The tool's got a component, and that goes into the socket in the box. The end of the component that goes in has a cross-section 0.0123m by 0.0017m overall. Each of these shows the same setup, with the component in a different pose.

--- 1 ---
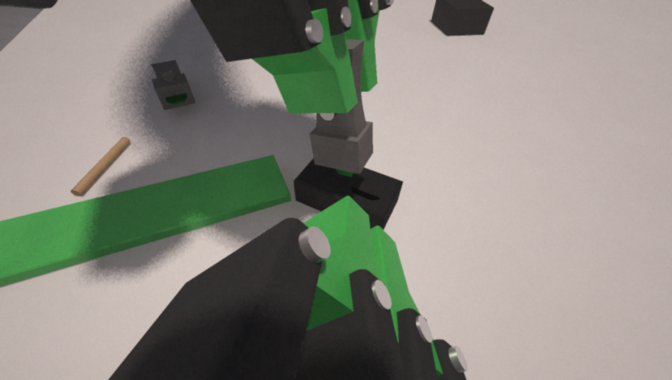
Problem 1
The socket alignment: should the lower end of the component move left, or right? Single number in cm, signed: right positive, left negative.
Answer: 0.87
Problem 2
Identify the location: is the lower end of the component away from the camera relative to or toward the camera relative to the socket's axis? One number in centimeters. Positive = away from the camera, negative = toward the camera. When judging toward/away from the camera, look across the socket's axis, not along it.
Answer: 0.41
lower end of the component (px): (345, 174)
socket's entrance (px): (363, 194)
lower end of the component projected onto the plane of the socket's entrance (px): (344, 185)

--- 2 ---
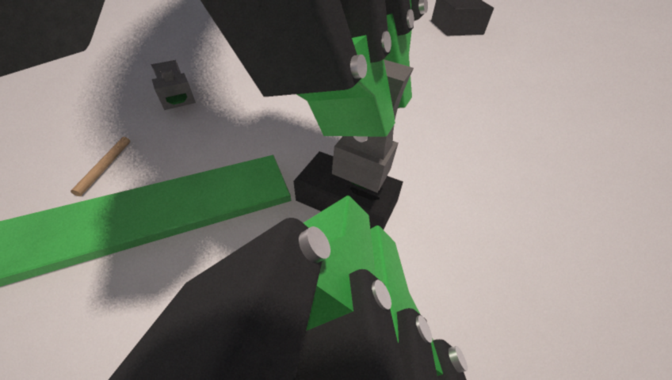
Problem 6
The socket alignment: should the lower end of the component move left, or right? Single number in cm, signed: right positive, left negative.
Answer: 0.25
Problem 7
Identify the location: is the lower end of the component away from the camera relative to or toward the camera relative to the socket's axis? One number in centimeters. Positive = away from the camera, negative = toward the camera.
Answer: 0.10
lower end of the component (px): (359, 185)
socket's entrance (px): (363, 194)
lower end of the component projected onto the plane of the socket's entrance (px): (358, 192)

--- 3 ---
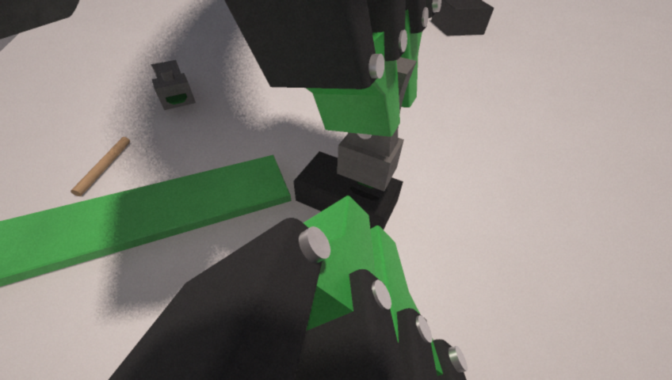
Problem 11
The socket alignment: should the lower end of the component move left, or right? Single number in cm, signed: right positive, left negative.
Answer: 0.00
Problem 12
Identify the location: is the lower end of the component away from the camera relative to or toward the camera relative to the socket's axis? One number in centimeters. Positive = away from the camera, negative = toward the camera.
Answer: 0.00
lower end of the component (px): (365, 184)
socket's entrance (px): (363, 194)
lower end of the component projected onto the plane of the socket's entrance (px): (363, 194)

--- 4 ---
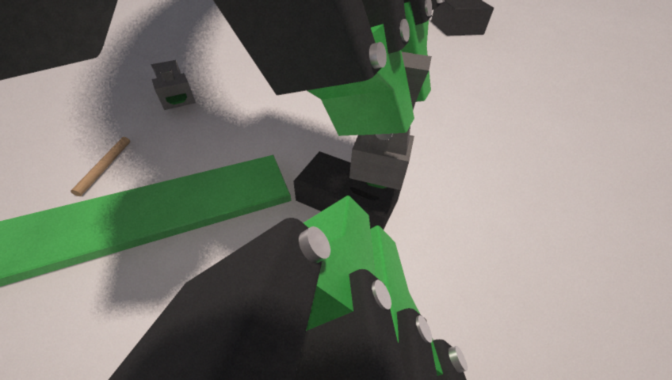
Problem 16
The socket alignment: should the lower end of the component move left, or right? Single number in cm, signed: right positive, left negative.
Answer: -0.43
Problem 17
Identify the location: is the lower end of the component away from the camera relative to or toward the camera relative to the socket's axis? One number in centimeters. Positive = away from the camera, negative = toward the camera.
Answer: -0.09
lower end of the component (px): (375, 185)
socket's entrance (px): (363, 194)
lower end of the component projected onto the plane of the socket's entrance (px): (373, 197)

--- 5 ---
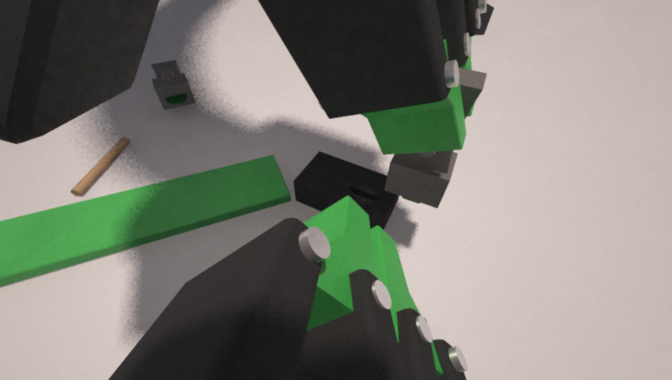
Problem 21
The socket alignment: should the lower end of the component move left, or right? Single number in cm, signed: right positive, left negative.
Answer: -1.90
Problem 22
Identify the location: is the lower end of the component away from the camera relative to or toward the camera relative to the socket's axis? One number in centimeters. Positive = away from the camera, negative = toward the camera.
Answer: -0.32
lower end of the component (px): (411, 199)
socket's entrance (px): (363, 194)
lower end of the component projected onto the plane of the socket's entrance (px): (407, 210)

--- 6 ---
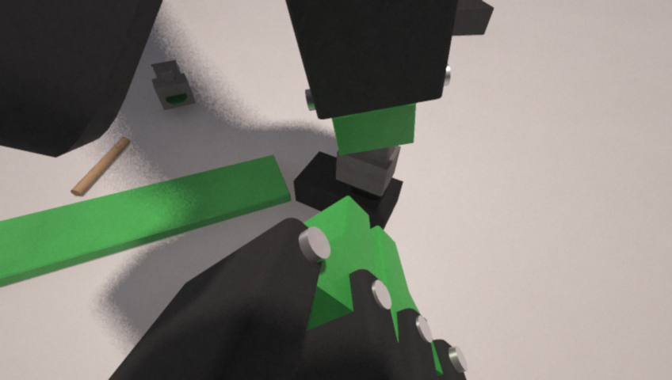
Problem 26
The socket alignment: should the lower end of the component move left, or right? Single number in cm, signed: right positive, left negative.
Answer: 0.05
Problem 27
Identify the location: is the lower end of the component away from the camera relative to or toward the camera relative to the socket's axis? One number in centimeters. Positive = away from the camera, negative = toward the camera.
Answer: 0.03
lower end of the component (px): (363, 190)
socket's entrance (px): (363, 194)
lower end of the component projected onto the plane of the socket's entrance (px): (362, 193)
